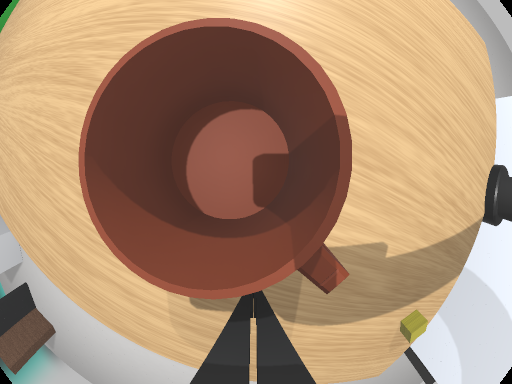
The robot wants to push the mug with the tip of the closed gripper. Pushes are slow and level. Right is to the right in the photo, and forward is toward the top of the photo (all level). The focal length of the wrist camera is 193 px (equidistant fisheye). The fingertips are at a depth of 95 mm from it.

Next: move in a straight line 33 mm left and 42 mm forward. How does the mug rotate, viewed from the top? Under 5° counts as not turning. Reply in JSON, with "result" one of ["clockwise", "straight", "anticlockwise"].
{"result": "clockwise"}

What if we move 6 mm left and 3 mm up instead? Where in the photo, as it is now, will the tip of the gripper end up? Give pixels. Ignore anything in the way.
(242, 292)

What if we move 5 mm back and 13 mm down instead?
(253, 282)

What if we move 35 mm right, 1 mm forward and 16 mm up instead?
(325, 301)

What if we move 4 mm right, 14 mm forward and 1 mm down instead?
(261, 267)

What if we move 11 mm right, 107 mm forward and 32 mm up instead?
(285, 38)

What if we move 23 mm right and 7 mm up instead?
(297, 296)

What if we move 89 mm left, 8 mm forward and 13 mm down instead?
(123, 255)
